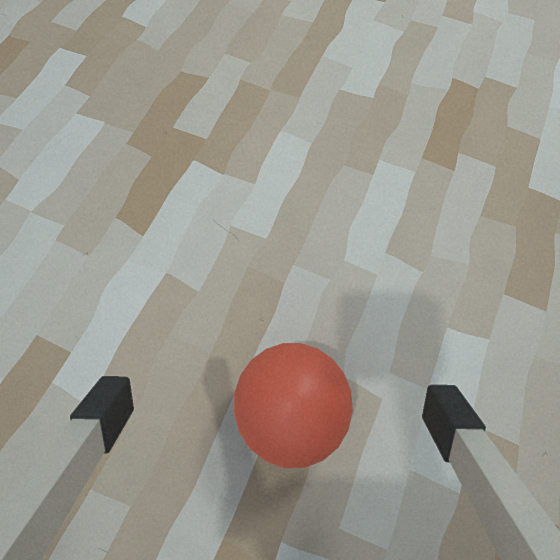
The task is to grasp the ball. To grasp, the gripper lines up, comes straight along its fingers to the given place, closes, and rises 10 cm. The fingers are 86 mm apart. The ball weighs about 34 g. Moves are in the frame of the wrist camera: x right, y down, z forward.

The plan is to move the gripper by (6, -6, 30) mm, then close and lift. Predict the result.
It slips out of the fingers as they lift.

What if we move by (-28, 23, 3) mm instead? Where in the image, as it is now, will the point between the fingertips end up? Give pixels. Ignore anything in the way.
(186, 469)

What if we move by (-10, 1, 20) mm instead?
(249, 382)

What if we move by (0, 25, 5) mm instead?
(278, 471)
